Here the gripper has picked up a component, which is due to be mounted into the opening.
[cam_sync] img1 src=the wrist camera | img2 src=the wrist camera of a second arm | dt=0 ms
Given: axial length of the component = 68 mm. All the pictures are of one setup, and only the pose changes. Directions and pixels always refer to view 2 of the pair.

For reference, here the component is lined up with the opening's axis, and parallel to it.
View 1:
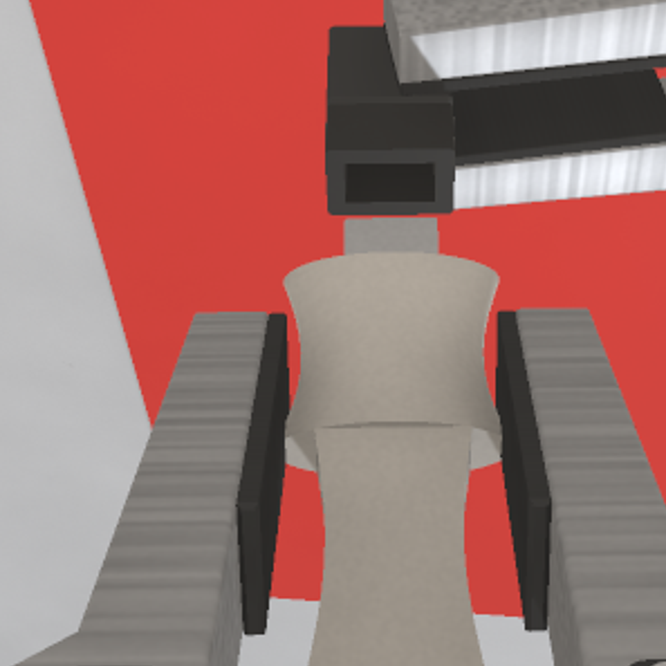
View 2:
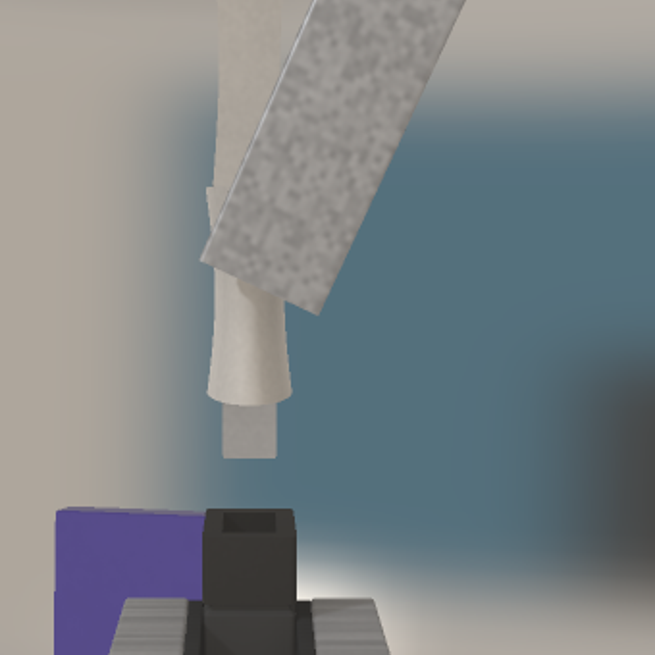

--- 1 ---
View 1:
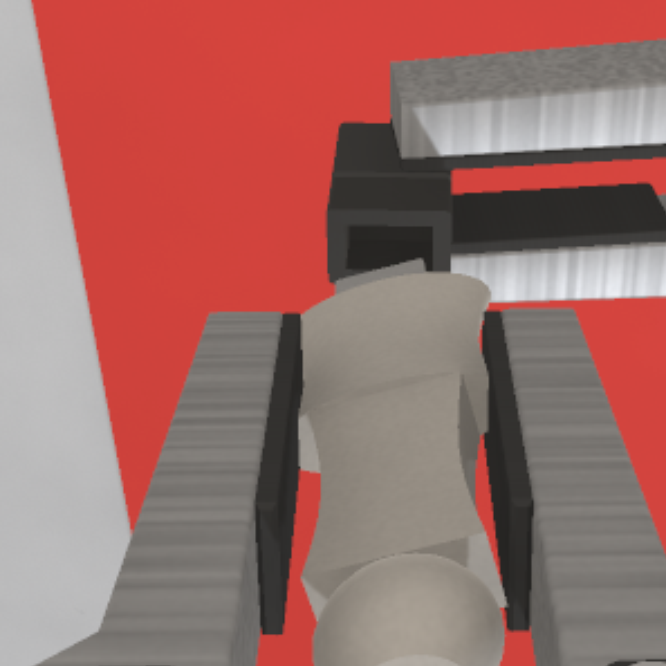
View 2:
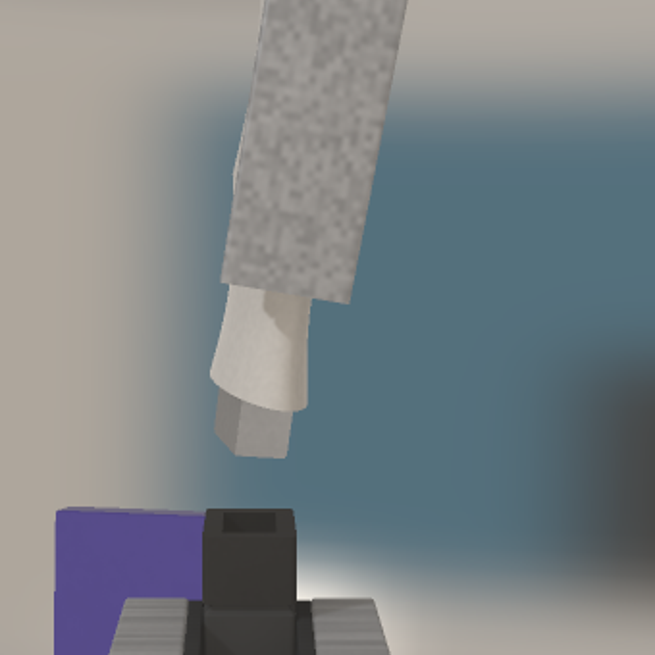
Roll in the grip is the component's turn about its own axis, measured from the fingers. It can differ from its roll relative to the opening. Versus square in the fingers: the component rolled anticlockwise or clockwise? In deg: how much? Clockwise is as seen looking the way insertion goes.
anticlockwise, 15°
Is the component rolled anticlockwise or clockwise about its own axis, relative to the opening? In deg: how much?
anticlockwise, 15°
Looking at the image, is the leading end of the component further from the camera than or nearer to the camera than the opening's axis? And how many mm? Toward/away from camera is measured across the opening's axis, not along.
0.0 mm
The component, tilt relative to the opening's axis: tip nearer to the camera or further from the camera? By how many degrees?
further, 4°
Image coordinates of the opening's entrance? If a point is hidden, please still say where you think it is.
x=249, y=522
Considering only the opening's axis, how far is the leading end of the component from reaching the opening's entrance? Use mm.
9.1 mm
